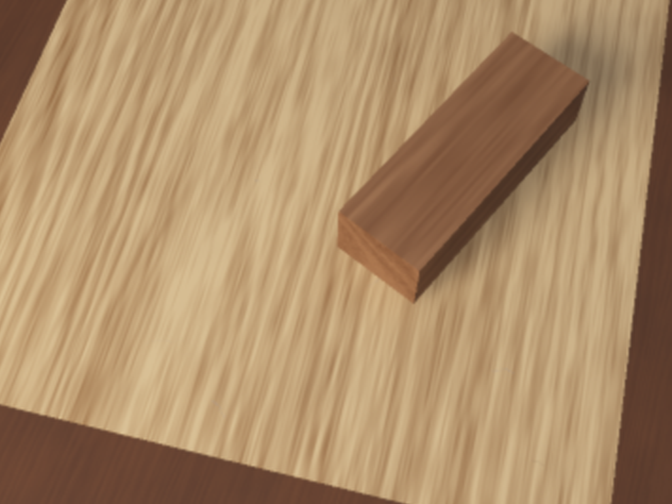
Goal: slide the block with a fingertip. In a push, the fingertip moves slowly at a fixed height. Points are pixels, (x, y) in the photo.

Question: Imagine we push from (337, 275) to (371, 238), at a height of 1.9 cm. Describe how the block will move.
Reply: It slides along with almost no turn.
